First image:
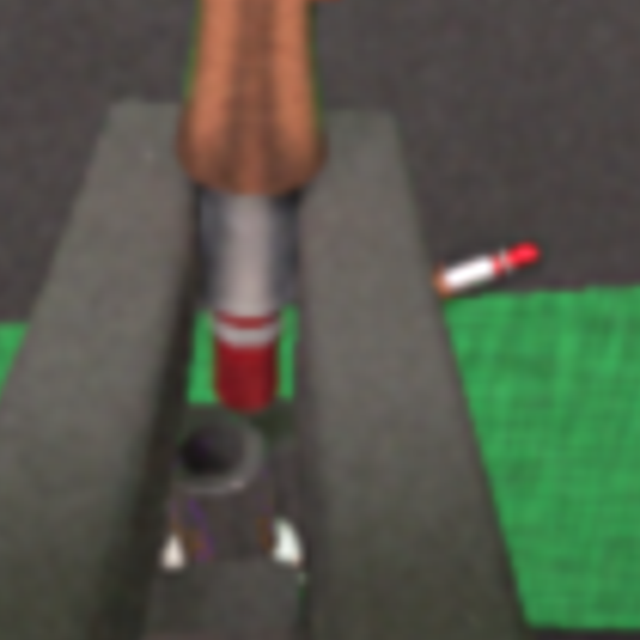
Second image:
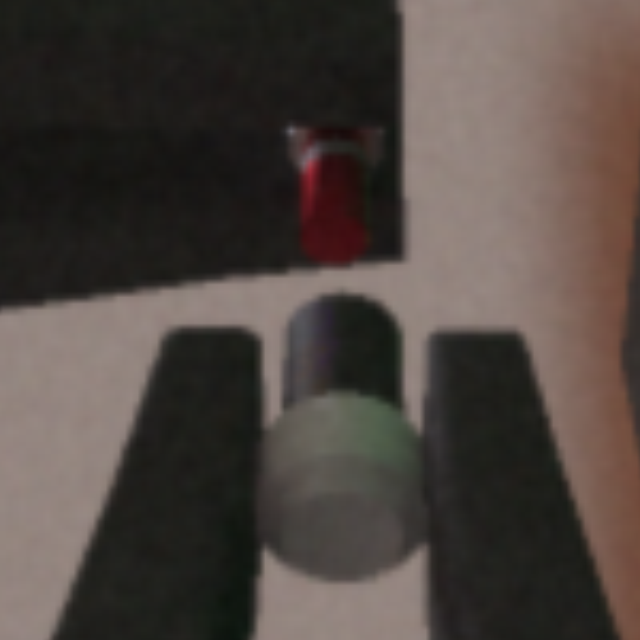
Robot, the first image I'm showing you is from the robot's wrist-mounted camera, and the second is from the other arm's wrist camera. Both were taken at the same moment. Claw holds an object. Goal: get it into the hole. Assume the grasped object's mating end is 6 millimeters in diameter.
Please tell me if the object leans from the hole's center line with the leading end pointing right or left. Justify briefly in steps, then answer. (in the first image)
Leading end at x=245, y=387
30 mm back along its center line: x=252, y=110
If it were straight, that would be at x=202, y=111
The difference has a component of 49.8 px right
At about 13.23 px/mm, that's 49.8 / 13.23 = 3.8 mm
Its rear end leans asin(3.8 / 30) = 7° that way, so its leading end points left
=> Left
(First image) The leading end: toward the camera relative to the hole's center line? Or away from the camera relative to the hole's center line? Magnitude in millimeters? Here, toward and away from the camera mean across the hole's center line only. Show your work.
The first image: leading end at x=245, y=387, hole at x=212, y=450
The second image: leading end at x=335, y=240, hole at x=343, y=337
Let g be the gap along the axis, d the offset away from the first image's camera, and s the offset to the right in the first image
s ≈ 3.8 mm
In the first image it looks 4.8 mm out along the axis: 0.68 g + 0.73 d - 0.01 s = 4.8
In the second image it looks -0.8 mm across the axis (right is positive): 0.99 d + 0.13 s = -0.8
Solving: g = 8.5 mm, d = -1.3 mm
=> 1.3 mm toward
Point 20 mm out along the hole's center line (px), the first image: x=183, y=288
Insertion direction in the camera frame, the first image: [0.08, 0.75, 0.65]
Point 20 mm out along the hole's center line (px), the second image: x=344, y=205
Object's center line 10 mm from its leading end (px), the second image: x=335, y=165
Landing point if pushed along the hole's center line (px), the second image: x=334, y=298
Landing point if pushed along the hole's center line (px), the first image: x=255, y=453
